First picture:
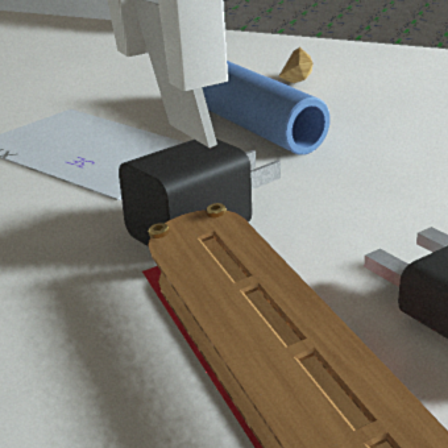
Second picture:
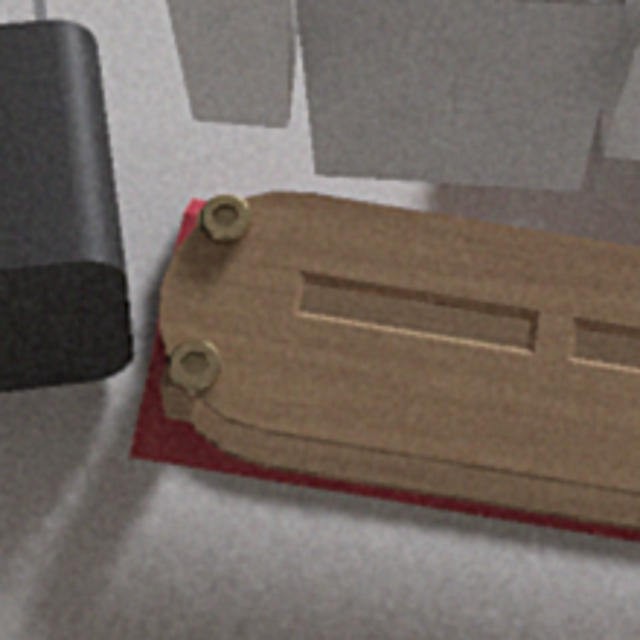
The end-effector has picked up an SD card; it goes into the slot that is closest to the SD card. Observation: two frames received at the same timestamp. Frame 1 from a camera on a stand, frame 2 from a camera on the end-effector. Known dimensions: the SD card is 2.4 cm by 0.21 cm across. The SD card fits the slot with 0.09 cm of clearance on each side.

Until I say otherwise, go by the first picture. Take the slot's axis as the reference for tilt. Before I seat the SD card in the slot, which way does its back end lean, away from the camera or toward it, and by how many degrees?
Away from the camera, by 3 degrees.
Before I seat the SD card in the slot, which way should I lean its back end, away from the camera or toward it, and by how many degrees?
Toward the camera, by 3 degrees.
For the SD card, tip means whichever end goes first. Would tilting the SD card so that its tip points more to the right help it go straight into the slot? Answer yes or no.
no
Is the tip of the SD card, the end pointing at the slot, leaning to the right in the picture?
Yes
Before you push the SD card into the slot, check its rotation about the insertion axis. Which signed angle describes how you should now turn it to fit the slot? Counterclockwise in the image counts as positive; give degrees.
-5°
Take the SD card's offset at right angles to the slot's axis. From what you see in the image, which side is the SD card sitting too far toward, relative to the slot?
The left
